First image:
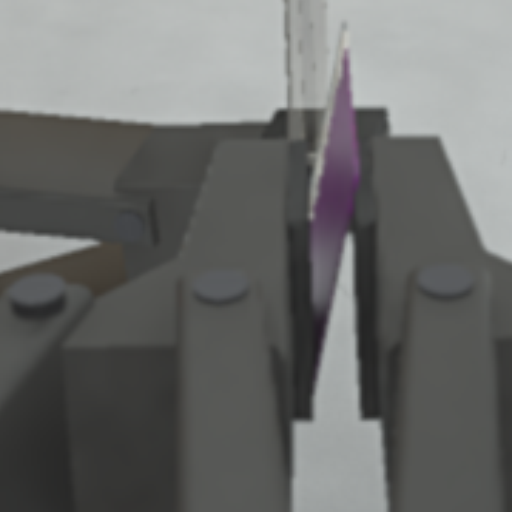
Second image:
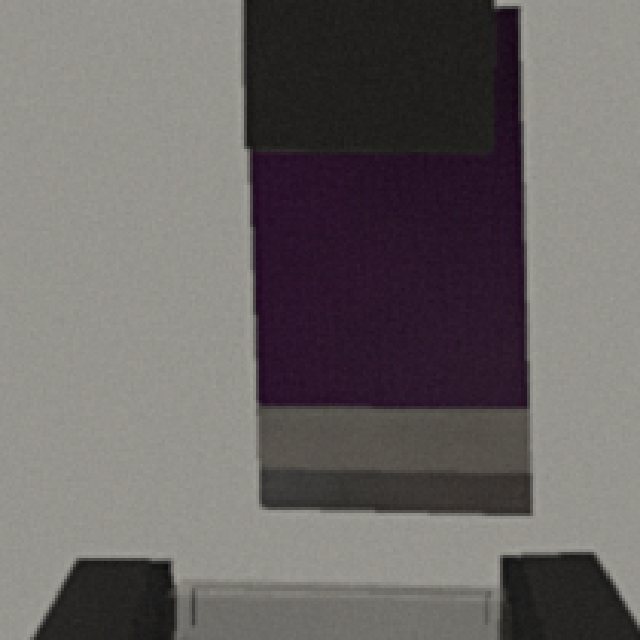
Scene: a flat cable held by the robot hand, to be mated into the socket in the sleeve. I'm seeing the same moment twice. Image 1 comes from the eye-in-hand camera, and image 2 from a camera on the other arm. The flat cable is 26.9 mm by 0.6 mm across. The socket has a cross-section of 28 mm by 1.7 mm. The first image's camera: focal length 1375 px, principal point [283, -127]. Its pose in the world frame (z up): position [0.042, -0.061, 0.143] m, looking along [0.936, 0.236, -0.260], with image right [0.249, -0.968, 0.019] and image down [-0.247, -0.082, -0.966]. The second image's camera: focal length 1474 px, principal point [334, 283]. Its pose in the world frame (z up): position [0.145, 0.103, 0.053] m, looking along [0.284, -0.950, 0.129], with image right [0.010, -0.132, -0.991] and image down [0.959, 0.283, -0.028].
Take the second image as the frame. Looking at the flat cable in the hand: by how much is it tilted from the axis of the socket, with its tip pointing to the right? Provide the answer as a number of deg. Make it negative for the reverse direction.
2
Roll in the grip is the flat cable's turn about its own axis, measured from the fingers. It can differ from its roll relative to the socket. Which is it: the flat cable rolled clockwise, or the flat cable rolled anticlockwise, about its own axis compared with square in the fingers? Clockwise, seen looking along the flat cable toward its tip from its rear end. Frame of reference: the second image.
Clockwise
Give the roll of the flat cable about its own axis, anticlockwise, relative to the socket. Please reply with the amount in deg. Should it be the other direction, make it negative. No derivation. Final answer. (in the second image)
-12
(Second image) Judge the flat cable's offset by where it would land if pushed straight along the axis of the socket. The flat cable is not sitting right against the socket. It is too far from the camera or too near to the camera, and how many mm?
Too far from the camera, by 2 mm.
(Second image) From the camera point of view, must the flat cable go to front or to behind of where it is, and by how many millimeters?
To front, 2 mm
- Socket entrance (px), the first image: [307, 61]
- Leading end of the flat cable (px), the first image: [326, 116]
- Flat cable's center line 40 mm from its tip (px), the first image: [331, 262]
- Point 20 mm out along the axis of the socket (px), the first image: [306, 122]
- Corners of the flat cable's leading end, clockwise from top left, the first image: [341, 24], [346, 25], [311, 205], [307, 204]
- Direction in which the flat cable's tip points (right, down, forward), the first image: [0.02, -0.21, 0.98]
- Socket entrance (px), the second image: [338, 589]
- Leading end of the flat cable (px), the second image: [393, 511]
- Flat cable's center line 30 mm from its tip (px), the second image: [384, 200]
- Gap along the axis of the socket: 7 mm
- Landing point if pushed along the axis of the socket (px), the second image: [392, 584]
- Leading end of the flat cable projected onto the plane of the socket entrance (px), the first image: [325, 94]
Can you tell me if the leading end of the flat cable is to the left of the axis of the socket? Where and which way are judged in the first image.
No
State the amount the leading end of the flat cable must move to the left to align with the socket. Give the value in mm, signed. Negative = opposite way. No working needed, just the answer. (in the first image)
2
